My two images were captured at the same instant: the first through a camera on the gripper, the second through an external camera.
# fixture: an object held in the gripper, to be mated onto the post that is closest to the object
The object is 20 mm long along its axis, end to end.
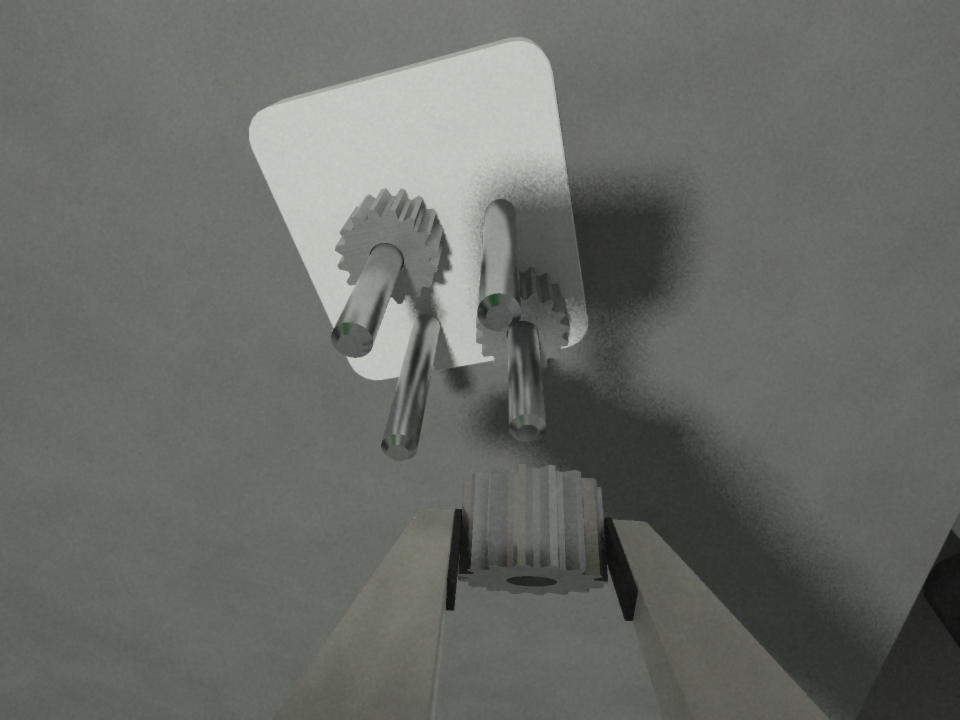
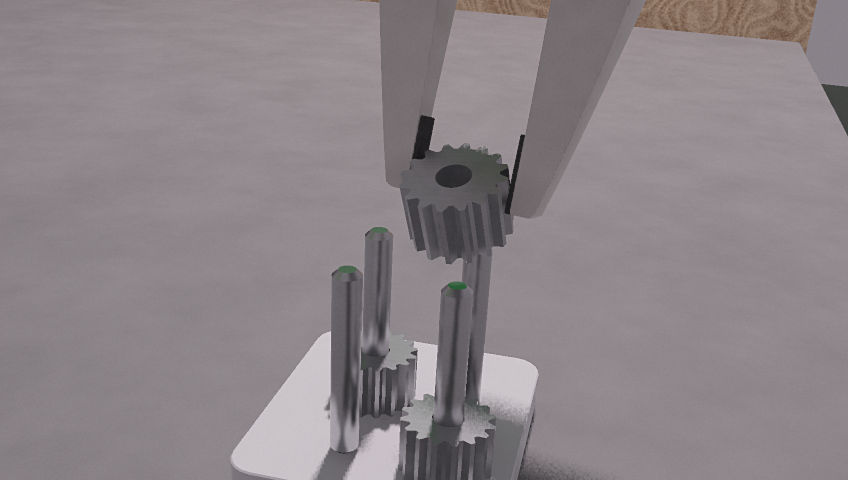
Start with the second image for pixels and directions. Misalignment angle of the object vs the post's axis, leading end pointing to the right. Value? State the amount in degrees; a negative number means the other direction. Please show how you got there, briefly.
Leading end at [461, 227]
10 mm back along its center line: [457, 202]
If it were straight, that would be at [463, 196]
The difference has a component of 5.7 px to the left
At about 3.43 px/mm, that's 5.7 / 3.43 = 1.7 mm
Its rear end leans asin(1.7 / 10) = 10° that way, so its leading end points to the right
=> +10
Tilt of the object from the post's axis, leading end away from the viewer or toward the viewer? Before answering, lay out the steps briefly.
If it were straight, the object would be seen about 69° from end-on
It's seen about 49° from end-on
Its rear end leans 69 - 49 = 20° toward the viewer, so its leading end points away from the viewer
=> Away
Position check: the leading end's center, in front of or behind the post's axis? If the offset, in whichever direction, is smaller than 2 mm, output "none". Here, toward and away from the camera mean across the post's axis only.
none
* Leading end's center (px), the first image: [531, 490]
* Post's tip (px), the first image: [528, 433]
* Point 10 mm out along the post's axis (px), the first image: [529, 461]
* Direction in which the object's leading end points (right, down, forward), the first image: [0.05, -0.84, 0.54]
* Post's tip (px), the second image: [457, 285]
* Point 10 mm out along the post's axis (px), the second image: [459, 255]
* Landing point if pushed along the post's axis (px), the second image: [457, 285]
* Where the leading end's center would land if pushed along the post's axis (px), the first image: [528, 433]
